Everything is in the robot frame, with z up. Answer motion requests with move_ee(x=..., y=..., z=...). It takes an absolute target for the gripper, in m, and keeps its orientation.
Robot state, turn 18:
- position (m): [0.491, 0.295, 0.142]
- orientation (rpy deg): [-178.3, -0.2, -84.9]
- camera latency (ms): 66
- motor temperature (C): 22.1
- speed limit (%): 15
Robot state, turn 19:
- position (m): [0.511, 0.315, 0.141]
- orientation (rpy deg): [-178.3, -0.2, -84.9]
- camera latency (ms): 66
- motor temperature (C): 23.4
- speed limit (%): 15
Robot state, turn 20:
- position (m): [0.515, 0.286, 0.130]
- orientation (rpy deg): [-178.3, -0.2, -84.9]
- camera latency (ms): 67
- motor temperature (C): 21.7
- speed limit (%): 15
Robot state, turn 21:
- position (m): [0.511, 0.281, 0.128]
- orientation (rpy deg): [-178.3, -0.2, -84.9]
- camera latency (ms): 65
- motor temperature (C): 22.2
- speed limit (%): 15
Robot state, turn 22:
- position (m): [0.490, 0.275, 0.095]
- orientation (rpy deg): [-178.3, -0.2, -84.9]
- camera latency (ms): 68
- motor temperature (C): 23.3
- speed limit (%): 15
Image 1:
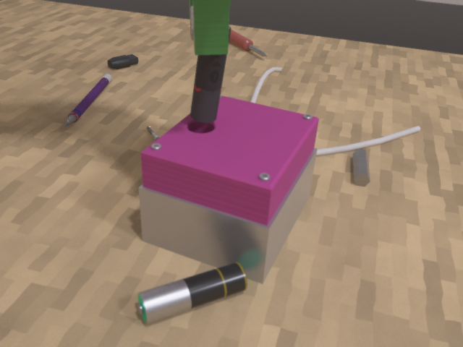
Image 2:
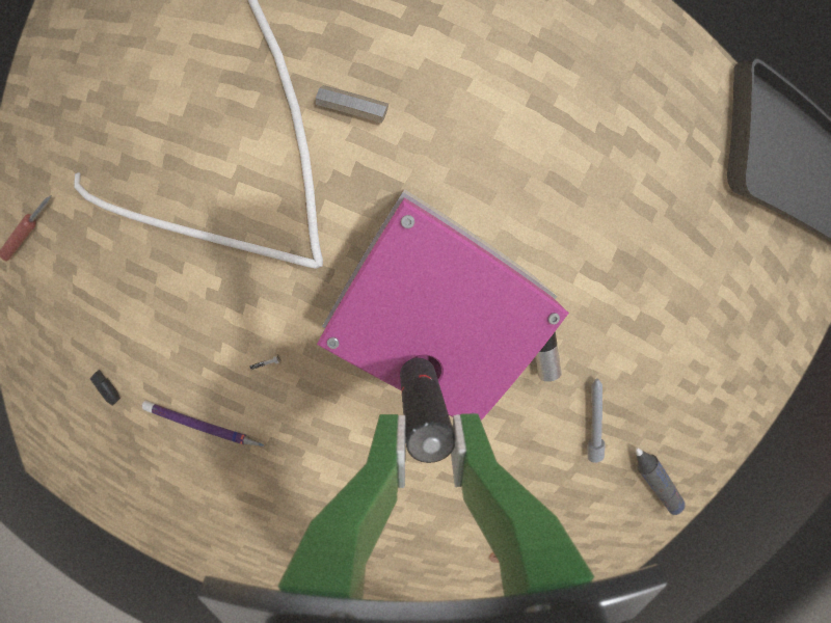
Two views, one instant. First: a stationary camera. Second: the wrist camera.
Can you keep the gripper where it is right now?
move_ee(x=0.490, y=0.275, z=0.095)
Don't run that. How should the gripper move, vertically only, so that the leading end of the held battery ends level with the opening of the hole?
move_ee(x=0.490, y=0.275, z=0.091)
